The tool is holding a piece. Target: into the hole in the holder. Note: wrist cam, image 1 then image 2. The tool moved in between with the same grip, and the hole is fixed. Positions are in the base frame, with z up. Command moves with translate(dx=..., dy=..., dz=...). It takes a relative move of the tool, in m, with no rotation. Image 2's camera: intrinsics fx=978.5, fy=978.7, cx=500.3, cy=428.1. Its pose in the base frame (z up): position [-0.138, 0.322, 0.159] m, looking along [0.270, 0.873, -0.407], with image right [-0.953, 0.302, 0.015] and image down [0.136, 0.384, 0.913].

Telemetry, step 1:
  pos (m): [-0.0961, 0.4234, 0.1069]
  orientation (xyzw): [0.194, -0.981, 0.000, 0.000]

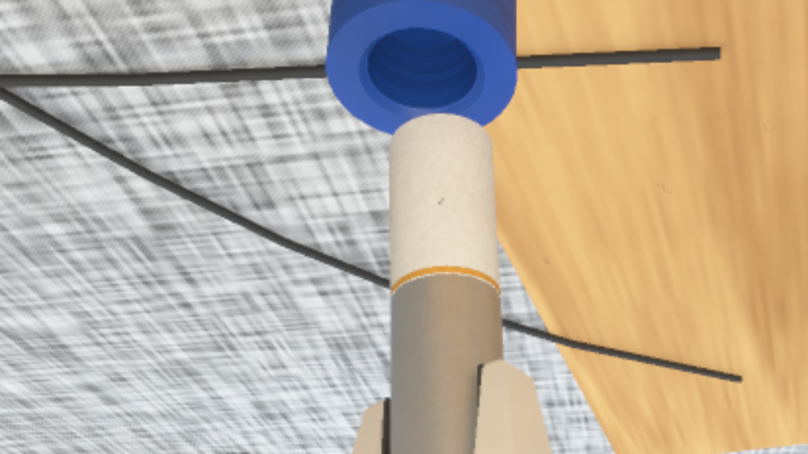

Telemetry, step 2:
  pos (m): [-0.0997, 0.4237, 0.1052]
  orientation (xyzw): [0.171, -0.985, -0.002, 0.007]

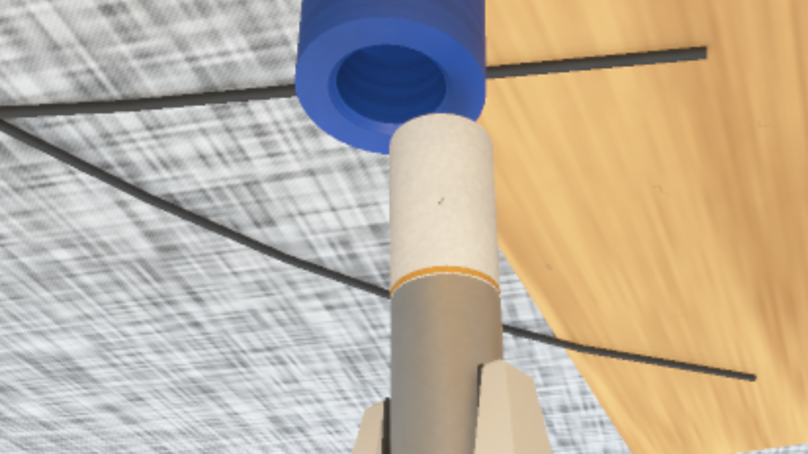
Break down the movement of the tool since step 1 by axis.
[-0.0036, 0.0003, -0.0017]

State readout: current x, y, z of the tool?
[-0.0997, 0.4237, 0.1052]

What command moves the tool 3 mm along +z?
translate(dx=0.0000, dy=0.0000, dz=0.0030)
